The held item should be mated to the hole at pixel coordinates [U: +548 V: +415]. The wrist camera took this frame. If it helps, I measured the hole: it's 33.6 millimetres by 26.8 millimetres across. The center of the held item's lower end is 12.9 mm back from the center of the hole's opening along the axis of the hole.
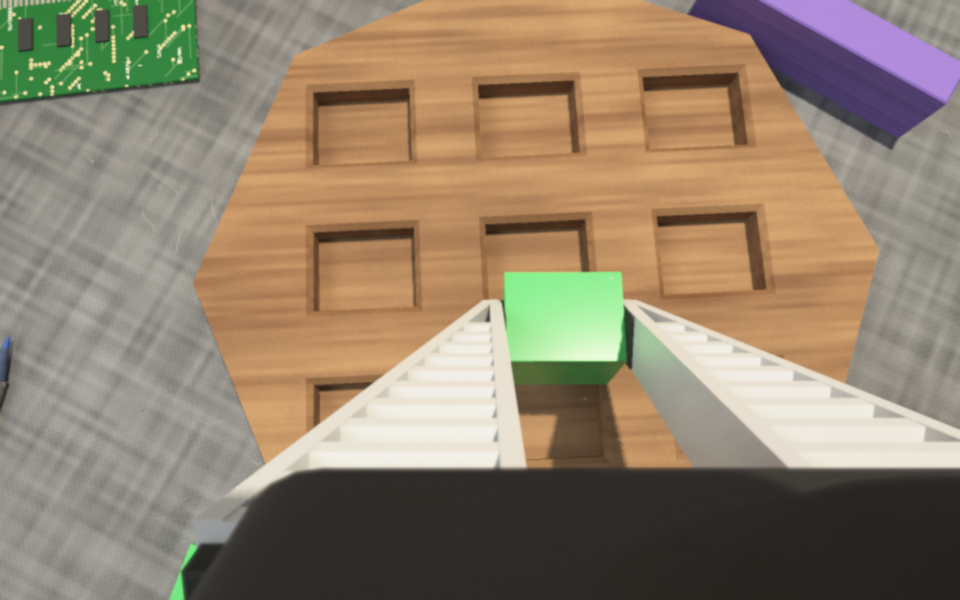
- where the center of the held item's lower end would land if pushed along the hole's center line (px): [549, 350]

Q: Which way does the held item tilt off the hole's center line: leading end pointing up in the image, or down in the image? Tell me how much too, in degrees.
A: 7° down

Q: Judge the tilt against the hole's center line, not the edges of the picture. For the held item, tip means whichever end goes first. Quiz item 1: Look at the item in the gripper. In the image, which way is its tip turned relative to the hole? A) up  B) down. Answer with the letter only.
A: B

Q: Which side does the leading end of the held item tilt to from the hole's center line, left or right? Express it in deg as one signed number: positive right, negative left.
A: 0
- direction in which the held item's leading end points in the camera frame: [0.01, 0.31, 0.95]
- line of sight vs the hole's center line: 6°

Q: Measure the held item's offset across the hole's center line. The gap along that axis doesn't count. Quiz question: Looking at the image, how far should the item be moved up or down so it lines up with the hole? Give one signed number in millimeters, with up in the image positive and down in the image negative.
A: -21 mm
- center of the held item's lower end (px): [553, 345]
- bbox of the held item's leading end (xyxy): [502, 306, 607, 384]

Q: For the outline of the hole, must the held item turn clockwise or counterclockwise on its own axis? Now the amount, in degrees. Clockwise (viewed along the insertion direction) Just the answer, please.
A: 3° counterclockwise
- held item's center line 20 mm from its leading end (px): [560, 326]
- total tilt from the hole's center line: 7°
